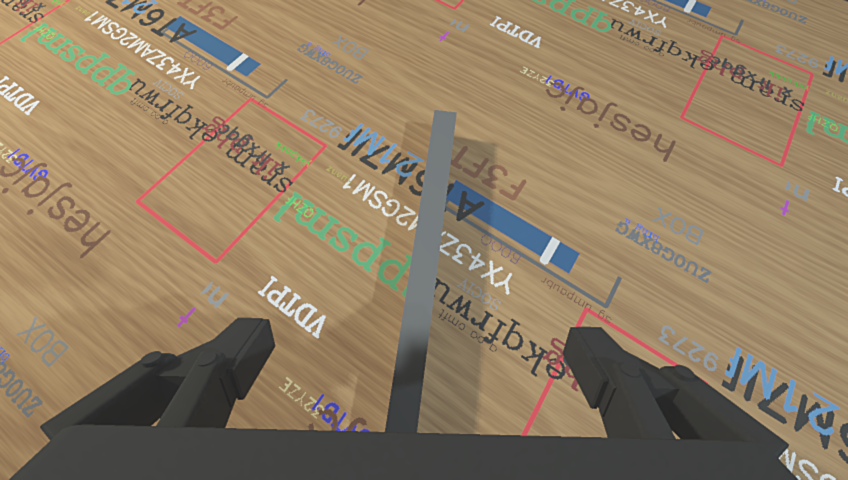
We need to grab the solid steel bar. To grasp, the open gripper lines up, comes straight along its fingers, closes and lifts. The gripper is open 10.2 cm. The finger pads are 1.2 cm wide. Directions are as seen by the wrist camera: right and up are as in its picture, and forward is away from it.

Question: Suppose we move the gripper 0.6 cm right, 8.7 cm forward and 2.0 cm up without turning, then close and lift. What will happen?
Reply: It's held firmly, and lifts cleanly.
